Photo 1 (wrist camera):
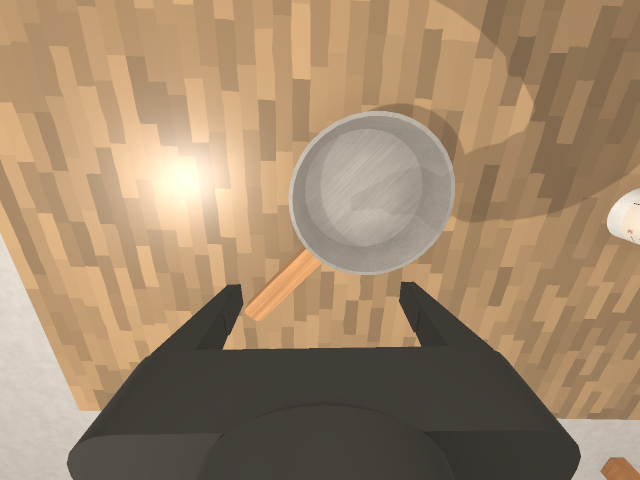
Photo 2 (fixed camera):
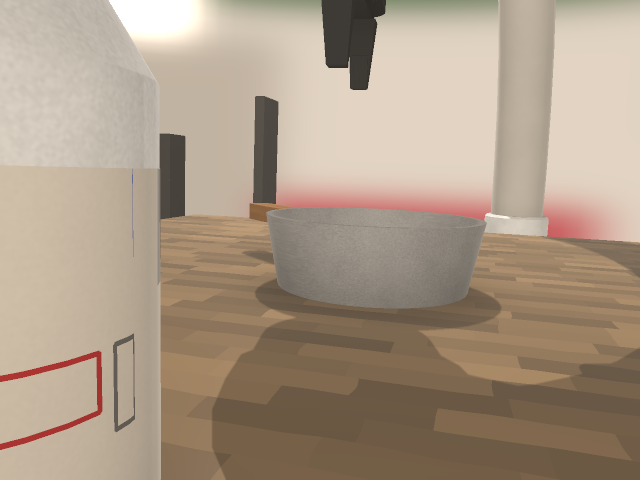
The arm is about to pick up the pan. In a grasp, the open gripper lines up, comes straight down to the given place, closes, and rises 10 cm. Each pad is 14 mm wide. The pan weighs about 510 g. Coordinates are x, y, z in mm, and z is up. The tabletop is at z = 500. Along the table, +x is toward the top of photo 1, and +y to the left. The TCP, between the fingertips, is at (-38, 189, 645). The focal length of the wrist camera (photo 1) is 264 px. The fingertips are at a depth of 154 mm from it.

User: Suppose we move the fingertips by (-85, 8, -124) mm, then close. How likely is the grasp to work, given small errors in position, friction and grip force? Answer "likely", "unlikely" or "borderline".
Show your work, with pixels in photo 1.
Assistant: Open fingertips: (272, 296) and (353, 295)
Their height above the table: 21 mm
Way in: a finger hits the pan at (268, 303).
Answer: unlikely

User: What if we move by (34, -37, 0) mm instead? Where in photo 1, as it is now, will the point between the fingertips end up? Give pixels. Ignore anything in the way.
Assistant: (390, 237)

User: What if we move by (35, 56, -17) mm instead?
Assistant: (227, 227)

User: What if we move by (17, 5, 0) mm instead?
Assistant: (311, 267)

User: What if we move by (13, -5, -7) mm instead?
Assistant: (330, 268)
